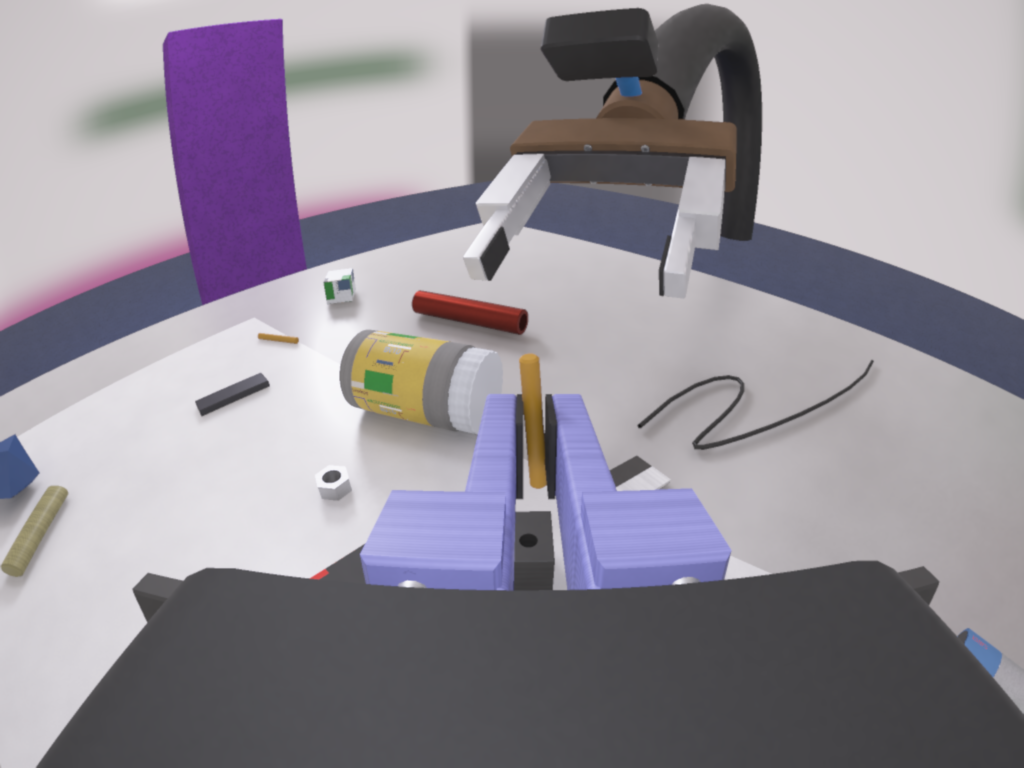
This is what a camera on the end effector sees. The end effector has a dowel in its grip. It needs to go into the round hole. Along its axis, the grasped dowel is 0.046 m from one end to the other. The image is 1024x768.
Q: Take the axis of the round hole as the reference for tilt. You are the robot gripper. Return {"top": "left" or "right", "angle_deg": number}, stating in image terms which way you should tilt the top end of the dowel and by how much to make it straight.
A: {"top": "right", "angle_deg": 4}

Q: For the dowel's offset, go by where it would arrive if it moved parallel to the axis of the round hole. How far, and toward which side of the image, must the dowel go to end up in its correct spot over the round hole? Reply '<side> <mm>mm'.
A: left 3.1mm

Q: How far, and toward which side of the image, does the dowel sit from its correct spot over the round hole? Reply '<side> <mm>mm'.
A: right 3.1mm

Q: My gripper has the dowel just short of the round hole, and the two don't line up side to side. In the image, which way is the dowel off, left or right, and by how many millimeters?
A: Right, 3.1 mm

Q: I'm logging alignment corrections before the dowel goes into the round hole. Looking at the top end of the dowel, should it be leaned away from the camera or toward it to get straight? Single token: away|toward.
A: toward

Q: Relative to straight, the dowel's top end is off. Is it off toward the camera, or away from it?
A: away

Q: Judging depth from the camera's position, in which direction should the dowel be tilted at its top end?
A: Toward the camera's position

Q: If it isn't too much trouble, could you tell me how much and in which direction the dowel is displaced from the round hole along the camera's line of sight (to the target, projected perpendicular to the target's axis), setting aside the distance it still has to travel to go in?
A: 1.0 mm toward the camera

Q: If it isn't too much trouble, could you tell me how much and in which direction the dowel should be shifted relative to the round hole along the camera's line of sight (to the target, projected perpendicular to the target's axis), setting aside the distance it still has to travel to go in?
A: 1.0 mm away from the camera

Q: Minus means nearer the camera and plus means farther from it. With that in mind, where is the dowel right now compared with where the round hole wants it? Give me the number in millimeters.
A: -1.0 mm
